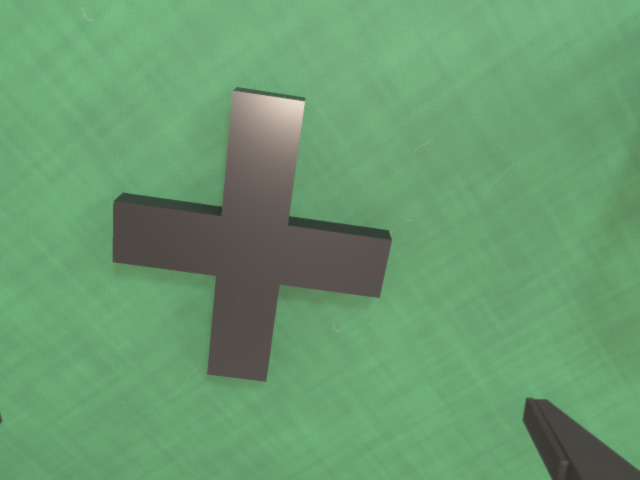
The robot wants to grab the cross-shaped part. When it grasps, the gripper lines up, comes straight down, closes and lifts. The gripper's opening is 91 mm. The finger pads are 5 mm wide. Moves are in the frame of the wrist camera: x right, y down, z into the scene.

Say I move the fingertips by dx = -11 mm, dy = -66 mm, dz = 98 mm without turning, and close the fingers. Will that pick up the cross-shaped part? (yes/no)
no
